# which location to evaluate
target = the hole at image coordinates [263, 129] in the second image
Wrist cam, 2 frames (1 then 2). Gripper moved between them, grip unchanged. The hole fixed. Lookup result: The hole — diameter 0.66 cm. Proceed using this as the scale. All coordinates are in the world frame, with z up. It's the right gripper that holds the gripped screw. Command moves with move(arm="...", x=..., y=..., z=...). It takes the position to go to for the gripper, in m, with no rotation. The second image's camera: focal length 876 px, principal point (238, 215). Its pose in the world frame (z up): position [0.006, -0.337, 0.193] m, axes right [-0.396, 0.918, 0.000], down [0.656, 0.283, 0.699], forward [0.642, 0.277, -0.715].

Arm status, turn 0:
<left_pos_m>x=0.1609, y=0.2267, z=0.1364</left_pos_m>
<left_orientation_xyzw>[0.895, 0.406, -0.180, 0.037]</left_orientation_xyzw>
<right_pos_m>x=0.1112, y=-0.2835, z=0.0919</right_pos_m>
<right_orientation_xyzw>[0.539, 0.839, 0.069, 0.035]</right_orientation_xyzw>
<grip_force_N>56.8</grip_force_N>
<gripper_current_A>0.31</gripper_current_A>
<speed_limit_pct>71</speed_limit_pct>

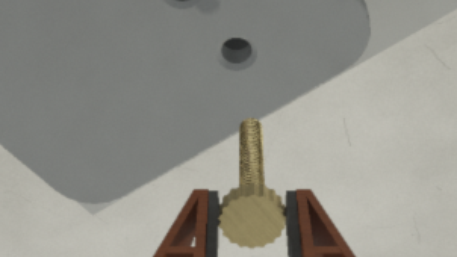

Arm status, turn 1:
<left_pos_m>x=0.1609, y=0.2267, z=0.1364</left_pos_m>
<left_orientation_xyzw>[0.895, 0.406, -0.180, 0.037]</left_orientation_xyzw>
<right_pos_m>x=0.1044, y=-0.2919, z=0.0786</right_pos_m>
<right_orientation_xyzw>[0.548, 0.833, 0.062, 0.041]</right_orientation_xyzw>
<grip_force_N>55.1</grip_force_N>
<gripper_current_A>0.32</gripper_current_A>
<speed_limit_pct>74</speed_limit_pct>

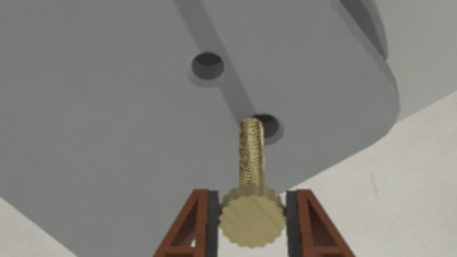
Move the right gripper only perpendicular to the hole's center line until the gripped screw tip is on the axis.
move(arm="right", x=0.1042, y=-0.2891, z=0.0786)

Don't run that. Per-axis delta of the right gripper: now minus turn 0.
x=-0.0068, y=-0.0084, z=-0.0133

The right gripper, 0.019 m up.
move(arm="right", x=0.1044, y=-0.2919, z=0.0976)
